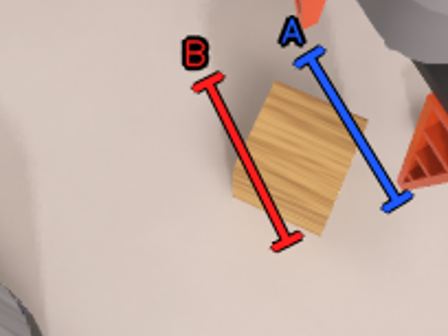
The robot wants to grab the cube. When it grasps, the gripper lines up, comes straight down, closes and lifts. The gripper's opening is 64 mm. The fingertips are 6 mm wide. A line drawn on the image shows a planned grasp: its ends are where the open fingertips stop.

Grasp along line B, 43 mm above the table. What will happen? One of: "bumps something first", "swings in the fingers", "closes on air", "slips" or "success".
closes on air
